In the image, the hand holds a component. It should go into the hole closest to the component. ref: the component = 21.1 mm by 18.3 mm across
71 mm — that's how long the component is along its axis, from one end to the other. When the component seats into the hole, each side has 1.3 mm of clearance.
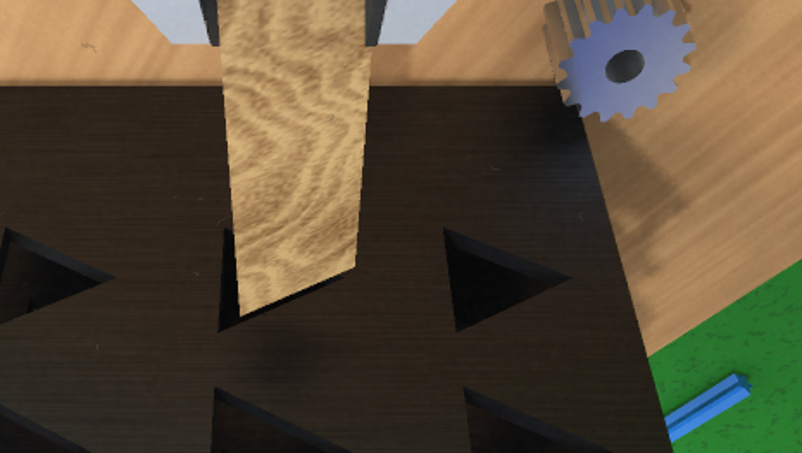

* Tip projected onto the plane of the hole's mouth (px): [280, 317]
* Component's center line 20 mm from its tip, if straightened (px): [278, 176]
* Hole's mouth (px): [262, 277]

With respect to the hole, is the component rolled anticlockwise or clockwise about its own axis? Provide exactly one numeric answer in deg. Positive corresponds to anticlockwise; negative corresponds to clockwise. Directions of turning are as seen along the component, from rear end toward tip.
0
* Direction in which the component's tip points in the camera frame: [0.00, 0.56, 0.83]
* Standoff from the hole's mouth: 11.4 mm

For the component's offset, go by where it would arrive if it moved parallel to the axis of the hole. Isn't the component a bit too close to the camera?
Yes
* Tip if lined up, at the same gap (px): [260, 231]
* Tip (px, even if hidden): [279, 271]
